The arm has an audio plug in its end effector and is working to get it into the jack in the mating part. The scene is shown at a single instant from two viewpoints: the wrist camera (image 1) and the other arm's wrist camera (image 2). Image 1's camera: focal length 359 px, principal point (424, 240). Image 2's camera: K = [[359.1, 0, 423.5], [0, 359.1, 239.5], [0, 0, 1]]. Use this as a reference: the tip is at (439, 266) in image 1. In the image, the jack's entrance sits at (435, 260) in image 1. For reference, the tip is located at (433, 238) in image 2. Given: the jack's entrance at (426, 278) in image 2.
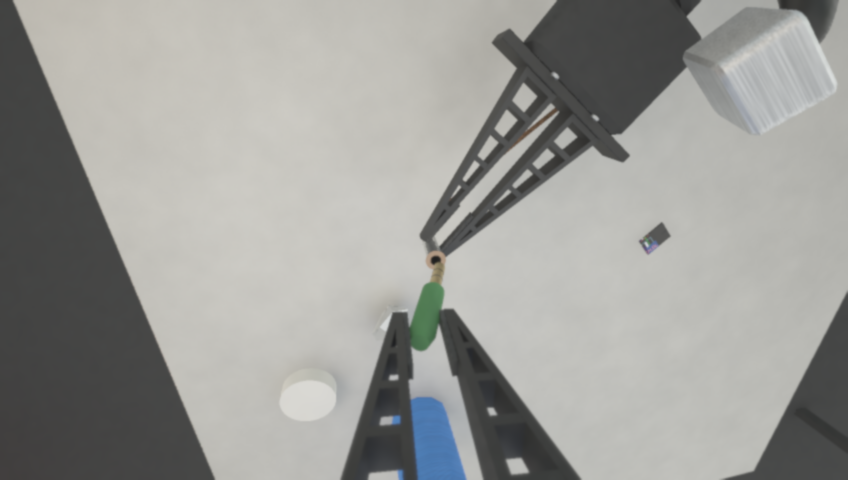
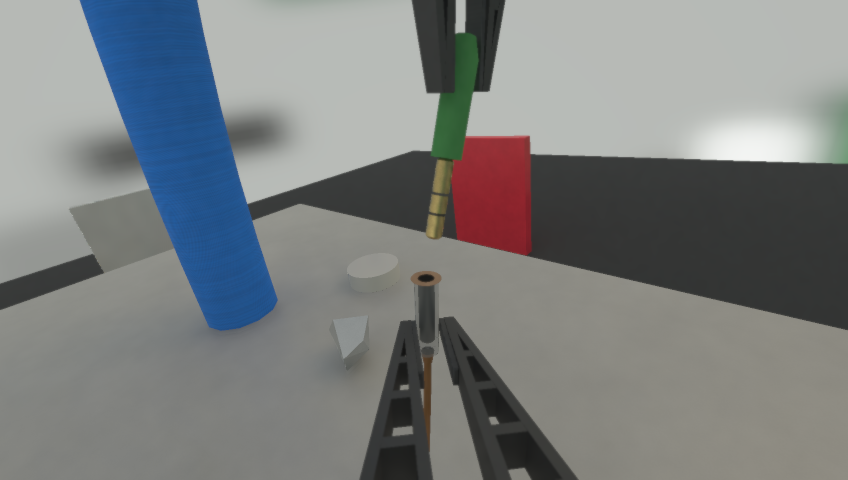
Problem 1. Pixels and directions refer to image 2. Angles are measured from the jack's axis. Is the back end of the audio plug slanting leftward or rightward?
It slants rightward.

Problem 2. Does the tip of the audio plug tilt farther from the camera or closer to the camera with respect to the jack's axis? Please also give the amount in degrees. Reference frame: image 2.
11° closer

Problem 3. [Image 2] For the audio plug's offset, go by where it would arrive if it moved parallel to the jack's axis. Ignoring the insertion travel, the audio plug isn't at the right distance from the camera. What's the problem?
It's too close to the camera.
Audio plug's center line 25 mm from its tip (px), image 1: (434, 287)
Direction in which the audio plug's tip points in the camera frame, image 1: [0.15, -0.35, 0.93]
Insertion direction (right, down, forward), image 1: [-0.10, -0.34, 0.93]
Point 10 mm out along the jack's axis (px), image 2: (425, 256)
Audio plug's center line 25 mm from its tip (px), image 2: (443, 172)
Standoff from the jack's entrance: 18.7 mm
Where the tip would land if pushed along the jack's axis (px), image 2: (433, 281)
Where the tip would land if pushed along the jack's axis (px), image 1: (435, 254)
